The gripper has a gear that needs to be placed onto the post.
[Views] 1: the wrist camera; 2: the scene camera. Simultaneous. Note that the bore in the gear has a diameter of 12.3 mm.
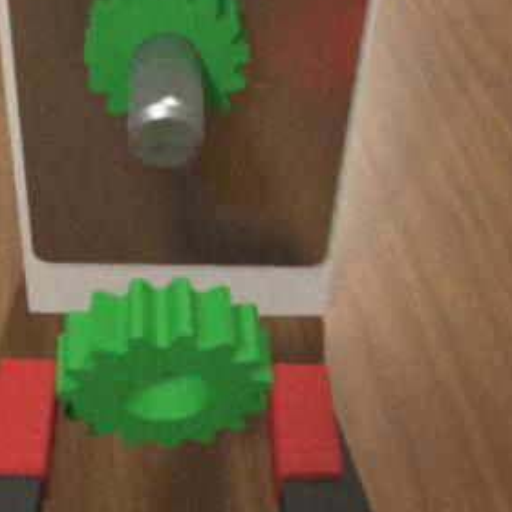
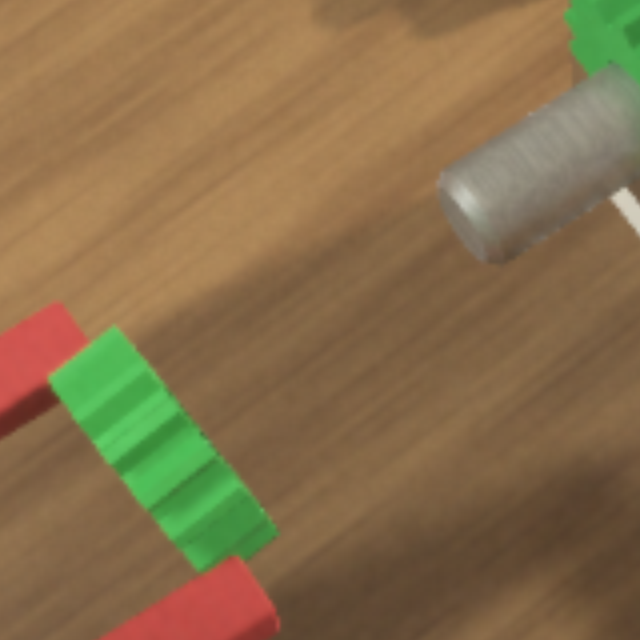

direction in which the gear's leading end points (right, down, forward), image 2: [0.78, -0.62, 0.05]
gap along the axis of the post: 34 mm
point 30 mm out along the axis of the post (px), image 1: (165, 271)
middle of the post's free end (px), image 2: (461, 224)
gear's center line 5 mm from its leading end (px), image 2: (160, 458)
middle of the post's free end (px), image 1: (166, 141)
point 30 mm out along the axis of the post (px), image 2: (224, 375)
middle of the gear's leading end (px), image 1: (163, 339)
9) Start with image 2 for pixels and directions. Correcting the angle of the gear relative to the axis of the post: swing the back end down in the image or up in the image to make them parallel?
up
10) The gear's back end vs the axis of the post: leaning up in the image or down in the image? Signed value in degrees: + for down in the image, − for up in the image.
5.8
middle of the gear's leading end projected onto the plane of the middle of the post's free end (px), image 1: (164, 186)
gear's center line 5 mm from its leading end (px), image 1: (164, 370)
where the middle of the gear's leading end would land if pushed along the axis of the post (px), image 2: (465, 259)
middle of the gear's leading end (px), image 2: (197, 429)
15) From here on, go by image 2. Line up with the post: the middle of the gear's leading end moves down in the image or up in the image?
up
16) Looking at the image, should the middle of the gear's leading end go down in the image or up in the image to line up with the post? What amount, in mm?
up, 3 mm
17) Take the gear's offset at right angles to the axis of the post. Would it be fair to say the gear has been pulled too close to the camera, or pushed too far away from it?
pushed
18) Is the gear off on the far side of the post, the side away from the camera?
Yes
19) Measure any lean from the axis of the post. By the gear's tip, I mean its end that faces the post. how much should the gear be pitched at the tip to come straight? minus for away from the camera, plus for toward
-8.2°
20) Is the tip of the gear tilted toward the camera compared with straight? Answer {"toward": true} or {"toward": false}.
{"toward": true}
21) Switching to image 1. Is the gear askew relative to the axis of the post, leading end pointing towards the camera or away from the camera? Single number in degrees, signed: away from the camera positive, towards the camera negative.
-9.8
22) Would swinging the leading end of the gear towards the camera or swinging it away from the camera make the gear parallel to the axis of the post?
away
